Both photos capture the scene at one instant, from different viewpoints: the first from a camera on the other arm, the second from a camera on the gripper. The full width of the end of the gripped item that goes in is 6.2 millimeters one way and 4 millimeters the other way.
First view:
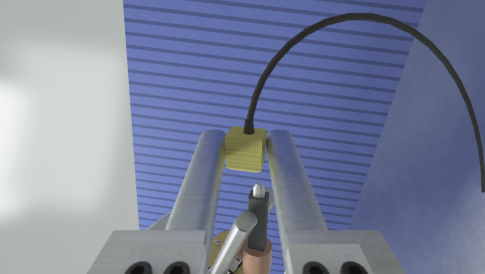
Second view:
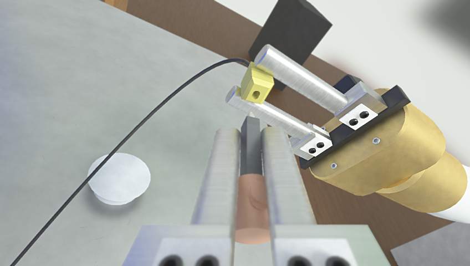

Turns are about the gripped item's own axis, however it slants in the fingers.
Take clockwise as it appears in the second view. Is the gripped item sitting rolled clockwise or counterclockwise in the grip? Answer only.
clockwise
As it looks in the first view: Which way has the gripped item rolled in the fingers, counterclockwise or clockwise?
counterclockwise
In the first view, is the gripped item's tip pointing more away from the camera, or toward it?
toward
